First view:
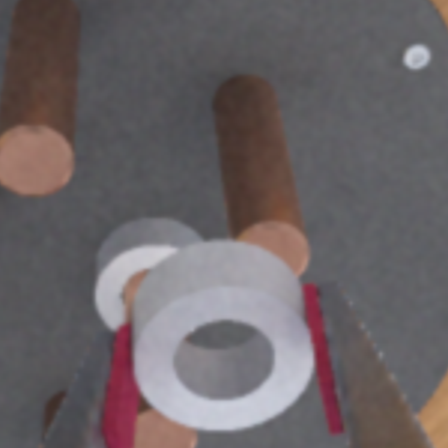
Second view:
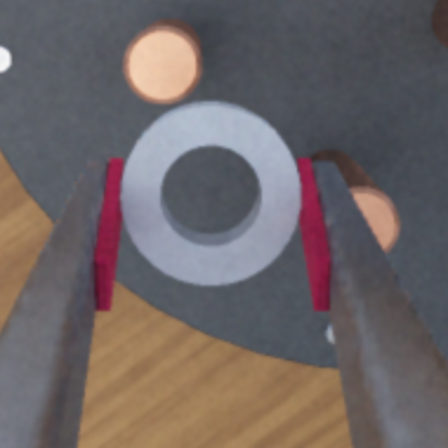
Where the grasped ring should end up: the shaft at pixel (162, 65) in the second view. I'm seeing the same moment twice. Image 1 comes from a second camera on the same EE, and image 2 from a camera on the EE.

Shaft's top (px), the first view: (270, 258)
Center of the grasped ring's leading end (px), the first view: (218, 311)
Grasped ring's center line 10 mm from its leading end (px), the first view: (223, 358)
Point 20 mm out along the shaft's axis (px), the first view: (283, 333)
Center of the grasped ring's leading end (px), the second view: (210, 186)
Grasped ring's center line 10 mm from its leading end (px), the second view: (210, 195)
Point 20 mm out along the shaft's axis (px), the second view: (159, 73)
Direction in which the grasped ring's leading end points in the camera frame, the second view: [0.00, -0.05, 1.00]
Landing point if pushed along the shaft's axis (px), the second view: (208, 158)
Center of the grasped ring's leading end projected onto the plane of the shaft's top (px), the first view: (205, 190)

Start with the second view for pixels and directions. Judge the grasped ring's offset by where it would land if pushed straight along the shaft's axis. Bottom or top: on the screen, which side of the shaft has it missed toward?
bottom

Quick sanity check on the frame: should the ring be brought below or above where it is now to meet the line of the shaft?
Above

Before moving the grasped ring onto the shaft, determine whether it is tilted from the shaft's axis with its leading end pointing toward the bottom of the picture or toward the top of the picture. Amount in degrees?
1.4° down

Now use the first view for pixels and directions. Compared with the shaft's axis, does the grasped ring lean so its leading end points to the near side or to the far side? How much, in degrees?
1.4° to the near side
